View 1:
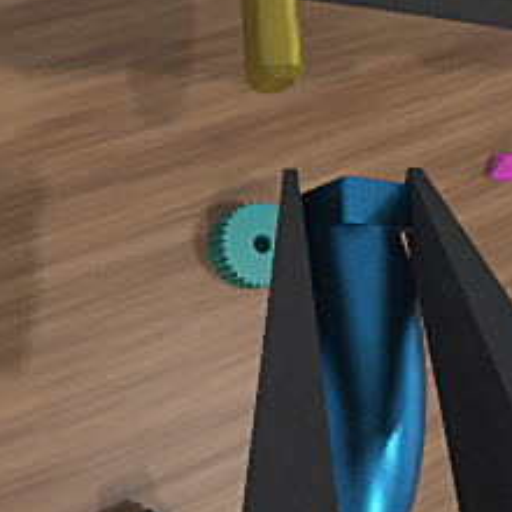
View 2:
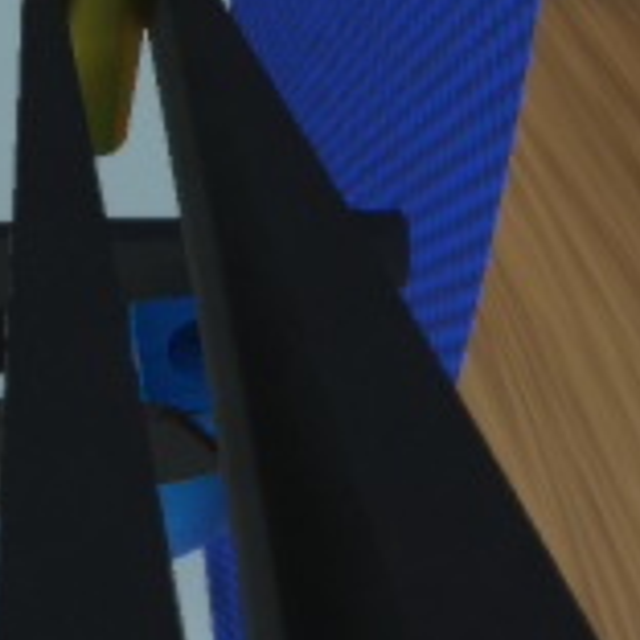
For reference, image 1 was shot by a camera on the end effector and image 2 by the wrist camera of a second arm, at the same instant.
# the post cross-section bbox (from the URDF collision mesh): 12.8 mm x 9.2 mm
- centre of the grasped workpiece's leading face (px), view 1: (351, 191)
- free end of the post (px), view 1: (275, 86)
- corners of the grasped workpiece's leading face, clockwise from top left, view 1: (289, 197), (344, 174), (415, 184), (356, 205)
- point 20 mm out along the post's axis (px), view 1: (284, 193)
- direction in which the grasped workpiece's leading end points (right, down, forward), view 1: [0.00, -0.94, 0.34]
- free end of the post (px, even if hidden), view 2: (79, 139)
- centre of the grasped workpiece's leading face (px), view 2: (215, 349)
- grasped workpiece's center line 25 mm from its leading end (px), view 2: (187, 420)
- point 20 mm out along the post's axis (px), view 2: (67, 223)
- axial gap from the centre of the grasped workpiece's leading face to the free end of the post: 15 mm
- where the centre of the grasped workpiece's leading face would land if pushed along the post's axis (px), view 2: (235, 292)
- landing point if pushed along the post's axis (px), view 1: (344, 124)

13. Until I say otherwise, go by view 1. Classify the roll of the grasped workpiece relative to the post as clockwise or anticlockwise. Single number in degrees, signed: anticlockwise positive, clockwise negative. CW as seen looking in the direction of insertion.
-3

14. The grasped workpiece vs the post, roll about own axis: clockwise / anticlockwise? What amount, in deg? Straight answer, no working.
3° clockwise

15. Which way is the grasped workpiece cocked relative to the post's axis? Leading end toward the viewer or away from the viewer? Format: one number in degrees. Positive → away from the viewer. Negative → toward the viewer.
2

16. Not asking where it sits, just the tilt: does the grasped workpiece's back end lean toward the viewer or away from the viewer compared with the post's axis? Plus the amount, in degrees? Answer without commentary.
2° toward

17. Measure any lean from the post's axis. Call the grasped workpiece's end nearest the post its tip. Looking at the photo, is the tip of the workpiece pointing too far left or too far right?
It's pointing too far right.

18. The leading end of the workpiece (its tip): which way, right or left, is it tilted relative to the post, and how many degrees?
Right, 4°

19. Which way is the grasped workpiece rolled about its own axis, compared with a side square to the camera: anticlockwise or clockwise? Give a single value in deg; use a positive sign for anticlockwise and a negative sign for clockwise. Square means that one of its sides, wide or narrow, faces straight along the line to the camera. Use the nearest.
-35

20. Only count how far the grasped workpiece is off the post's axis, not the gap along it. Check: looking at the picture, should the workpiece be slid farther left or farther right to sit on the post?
Farther left

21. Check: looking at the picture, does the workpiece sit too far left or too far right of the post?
Too far right

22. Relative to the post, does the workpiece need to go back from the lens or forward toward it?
Forward toward the lens, 28 mm.

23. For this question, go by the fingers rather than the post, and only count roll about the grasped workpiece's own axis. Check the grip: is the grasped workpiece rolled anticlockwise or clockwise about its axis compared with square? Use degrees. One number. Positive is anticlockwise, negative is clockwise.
-27

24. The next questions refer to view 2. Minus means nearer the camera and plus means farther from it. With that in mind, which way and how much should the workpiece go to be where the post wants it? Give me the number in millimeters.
+20 mm

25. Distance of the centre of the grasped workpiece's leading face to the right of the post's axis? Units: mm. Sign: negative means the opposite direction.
24

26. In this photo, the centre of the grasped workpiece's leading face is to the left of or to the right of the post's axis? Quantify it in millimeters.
24 mm right
